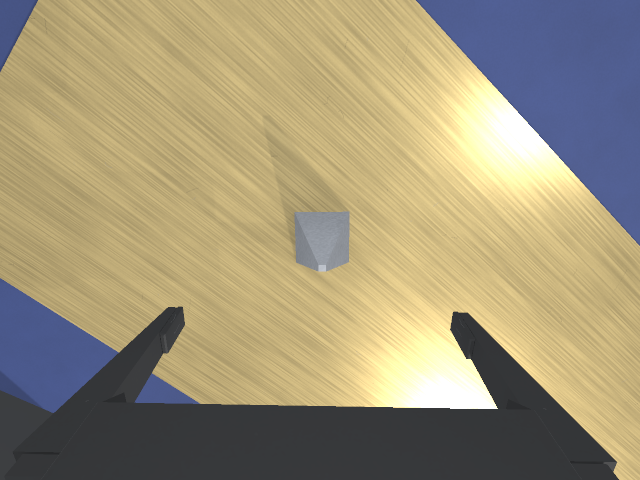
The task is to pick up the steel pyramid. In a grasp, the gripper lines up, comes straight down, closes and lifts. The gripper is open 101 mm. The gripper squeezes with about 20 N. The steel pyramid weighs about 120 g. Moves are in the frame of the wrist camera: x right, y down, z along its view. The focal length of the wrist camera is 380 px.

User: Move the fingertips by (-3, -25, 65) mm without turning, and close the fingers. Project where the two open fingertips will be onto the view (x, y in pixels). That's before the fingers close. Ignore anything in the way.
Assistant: (220, 246) and (404, 250)

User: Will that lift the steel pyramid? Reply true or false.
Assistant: true

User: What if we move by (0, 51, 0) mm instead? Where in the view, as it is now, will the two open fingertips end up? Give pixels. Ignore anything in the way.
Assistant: (184, 450) and (451, 455)

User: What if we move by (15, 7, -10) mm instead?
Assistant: (216, 340) and (502, 345)

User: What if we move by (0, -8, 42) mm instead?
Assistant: (214, 281) and (421, 285)

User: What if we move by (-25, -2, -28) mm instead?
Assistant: (68, 327) and (399, 333)

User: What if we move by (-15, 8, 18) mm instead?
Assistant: (163, 326) and (401, 331)

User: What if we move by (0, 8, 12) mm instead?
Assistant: (195, 327) and (441, 332)

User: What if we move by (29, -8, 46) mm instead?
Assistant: (274, 281) and (476, 285)

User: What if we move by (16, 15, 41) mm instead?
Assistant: (246, 330) and (454, 334)
